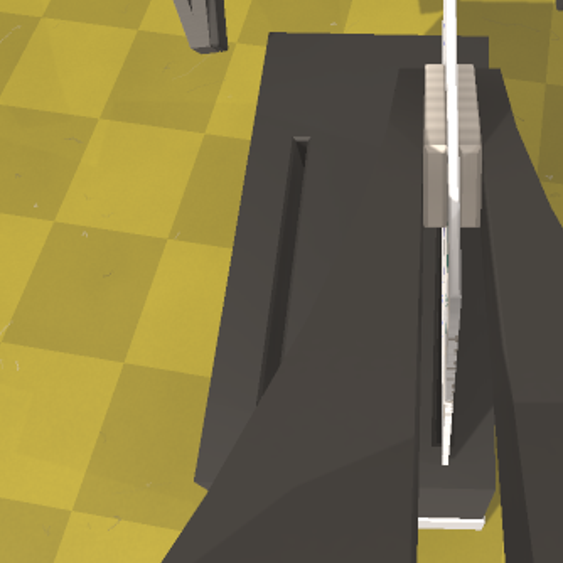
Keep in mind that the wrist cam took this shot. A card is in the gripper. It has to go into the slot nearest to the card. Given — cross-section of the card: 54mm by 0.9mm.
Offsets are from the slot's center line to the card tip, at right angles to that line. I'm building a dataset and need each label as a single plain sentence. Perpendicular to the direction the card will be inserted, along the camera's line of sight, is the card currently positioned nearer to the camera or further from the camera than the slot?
It is positioned nearer to the camera.
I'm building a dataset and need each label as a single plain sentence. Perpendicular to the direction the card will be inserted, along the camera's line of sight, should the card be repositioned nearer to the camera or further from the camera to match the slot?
It should be repositioned further from the camera.
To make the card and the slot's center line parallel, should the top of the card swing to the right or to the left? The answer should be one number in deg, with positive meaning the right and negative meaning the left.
0
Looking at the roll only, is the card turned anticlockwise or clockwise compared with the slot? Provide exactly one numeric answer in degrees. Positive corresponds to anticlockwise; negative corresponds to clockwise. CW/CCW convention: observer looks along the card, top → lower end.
1
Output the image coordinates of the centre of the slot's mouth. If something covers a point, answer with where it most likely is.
x=445, y=277
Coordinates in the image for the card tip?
x=444, y=298
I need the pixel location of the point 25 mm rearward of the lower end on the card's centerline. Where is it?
x=445, y=247
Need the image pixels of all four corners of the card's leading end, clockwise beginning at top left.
x=441, y=168, x=445, y=168, x=447, y=455, x=442, y=455
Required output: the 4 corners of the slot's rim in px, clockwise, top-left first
x=441, y=142, x=453, y=142, x=450, y=442, x=435, y=442
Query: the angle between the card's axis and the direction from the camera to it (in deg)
18
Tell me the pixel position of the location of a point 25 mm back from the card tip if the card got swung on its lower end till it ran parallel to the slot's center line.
x=445, y=247
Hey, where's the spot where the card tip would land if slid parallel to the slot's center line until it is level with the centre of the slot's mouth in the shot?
x=444, y=300
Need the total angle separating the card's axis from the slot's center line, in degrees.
0
